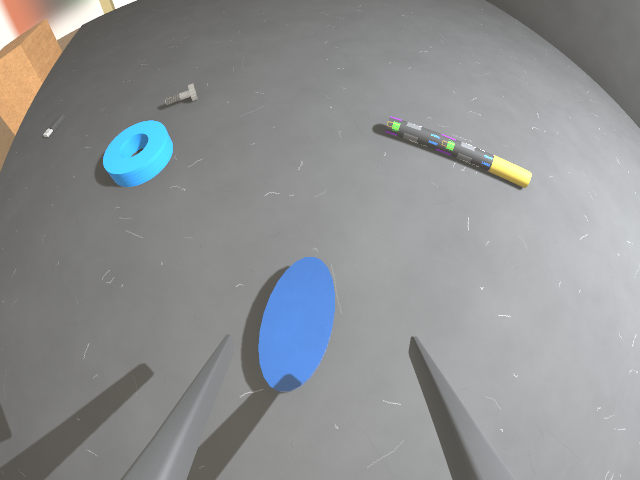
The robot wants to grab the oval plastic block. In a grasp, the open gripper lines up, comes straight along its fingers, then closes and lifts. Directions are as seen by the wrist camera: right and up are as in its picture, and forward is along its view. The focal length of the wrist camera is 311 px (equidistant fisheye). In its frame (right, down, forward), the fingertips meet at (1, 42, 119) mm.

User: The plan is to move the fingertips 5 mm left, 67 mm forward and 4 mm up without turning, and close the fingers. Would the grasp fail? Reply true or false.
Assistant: false

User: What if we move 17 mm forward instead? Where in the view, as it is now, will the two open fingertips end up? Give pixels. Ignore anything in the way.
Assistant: (243, 330) and (399, 332)

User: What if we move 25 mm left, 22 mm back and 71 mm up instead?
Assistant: (151, 157) and (357, 150)

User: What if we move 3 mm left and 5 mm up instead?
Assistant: (226, 329) and (404, 332)
